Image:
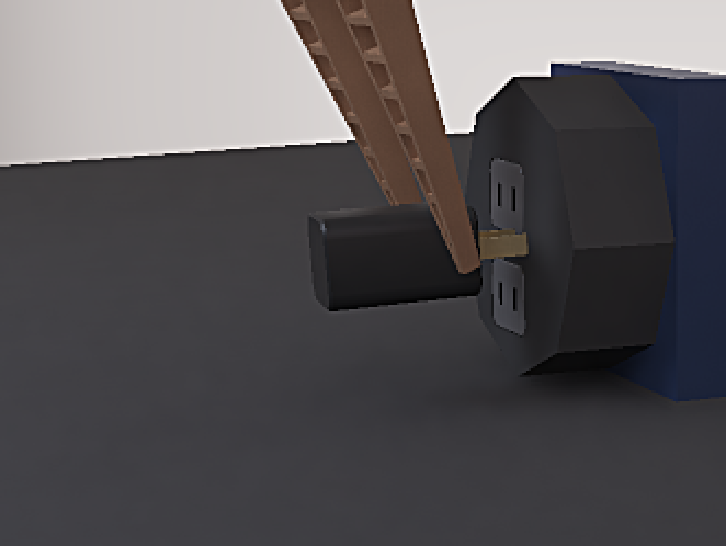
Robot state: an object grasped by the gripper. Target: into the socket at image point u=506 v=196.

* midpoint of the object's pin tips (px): (521, 241)
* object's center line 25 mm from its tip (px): (443, 249)
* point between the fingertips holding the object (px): (449, 261)
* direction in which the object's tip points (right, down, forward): [0.93, -0.13, 0.35]
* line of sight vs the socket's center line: 69°
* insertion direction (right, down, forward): [0.89, -0.09, 0.45]
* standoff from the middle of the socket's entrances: 3.1 mm
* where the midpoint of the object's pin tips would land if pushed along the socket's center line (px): (530, 240)

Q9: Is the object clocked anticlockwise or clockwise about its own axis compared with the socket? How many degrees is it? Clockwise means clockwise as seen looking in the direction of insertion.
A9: 0°

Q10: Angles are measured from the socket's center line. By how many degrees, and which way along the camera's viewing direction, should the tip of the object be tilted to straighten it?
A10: 6° away from the camera

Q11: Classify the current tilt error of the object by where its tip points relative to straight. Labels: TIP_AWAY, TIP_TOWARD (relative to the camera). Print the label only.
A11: TIP_TOWARD

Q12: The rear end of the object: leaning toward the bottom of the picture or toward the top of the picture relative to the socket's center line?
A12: down

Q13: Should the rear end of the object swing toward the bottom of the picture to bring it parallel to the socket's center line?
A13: no

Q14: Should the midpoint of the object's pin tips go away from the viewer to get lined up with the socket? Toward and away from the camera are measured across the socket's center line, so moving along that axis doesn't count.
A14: yes

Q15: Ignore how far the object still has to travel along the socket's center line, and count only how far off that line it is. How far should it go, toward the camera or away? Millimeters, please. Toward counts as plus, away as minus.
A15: -18.8 mm
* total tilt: 6°
